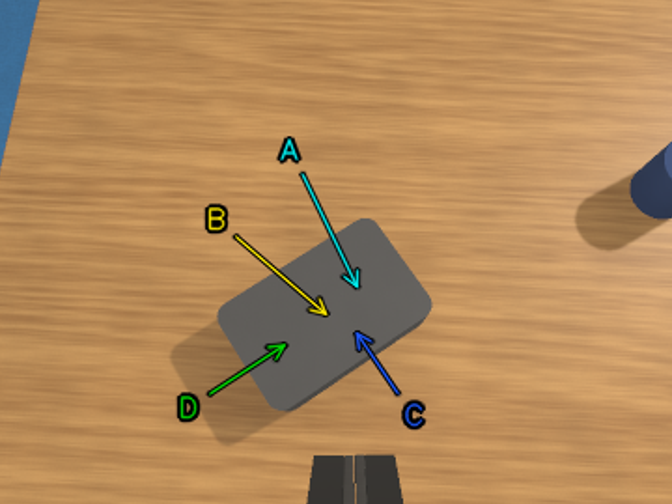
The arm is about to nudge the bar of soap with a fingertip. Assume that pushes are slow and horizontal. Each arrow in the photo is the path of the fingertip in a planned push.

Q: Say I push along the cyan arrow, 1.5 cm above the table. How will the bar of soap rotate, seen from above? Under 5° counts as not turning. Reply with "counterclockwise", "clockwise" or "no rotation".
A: clockwise
